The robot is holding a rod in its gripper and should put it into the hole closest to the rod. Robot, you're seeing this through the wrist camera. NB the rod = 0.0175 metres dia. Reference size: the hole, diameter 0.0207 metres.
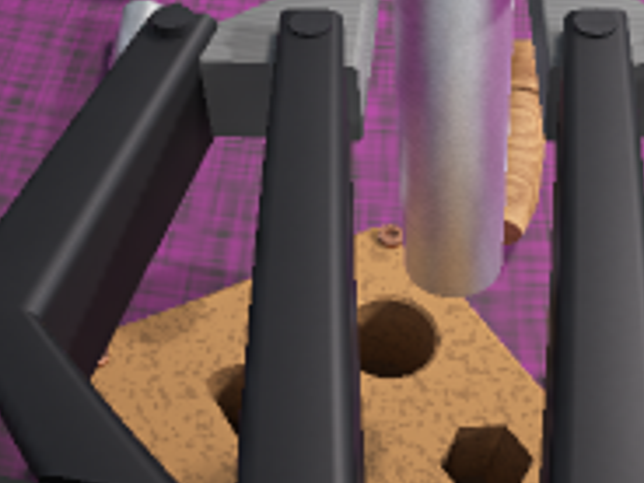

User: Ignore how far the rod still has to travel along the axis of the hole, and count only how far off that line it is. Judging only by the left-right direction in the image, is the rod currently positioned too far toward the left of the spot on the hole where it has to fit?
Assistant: No
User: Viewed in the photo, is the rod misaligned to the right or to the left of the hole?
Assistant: Right
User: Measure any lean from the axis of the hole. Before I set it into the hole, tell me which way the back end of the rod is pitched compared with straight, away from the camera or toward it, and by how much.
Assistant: Away from the camera by 6°
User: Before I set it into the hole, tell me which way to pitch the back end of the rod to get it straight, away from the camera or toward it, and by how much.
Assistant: Toward the camera by 6°
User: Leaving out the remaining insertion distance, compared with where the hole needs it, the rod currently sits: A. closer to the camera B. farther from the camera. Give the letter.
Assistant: A
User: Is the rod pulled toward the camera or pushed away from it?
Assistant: pulled
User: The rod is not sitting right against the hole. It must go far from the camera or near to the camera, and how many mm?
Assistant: Far from the camera, by 5 mm.
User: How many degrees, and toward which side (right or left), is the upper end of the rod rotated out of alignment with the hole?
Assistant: 8° to the left
